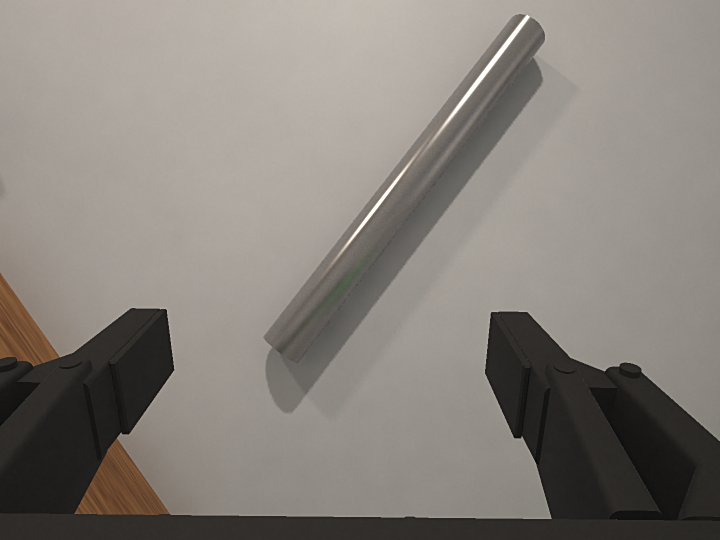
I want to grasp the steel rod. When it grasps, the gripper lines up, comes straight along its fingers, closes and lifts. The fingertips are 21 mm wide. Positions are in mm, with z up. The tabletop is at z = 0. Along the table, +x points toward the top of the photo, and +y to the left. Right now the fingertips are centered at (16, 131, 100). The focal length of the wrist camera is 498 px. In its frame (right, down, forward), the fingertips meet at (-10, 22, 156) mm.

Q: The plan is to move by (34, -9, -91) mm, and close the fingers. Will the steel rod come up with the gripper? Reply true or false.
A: false

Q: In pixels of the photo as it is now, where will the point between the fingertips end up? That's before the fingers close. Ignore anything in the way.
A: (358, 266)

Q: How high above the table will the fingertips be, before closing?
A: 9 mm

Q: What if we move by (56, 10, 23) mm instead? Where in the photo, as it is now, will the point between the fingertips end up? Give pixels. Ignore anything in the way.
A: (287, 141)

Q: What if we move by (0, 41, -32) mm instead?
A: (225, 338)
